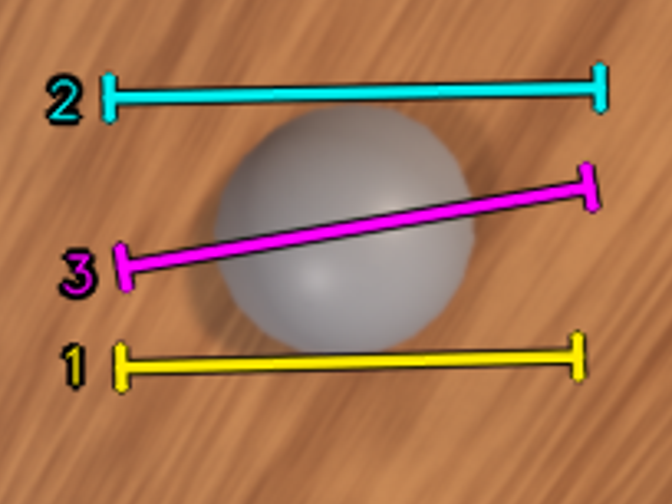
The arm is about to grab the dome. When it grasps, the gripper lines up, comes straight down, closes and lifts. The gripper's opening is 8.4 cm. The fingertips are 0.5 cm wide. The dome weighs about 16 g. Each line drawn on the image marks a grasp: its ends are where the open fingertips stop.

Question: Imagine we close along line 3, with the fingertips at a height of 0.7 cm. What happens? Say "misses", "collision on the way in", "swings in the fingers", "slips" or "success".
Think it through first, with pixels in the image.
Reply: Open fingertips: (123, 267) and (589, 187)
Way in: clear.
The fingers overlap it by 1.7 cm from their tips.
Width at the pads: 4.4 cm
Once gripped, the pads press on it about 20° from head-on.
Weight: about 16 g
Center of mass: (351, 245), 0.3 cm horizontally from the middle of where it's gripped
The pads can hold that.
Answer: success
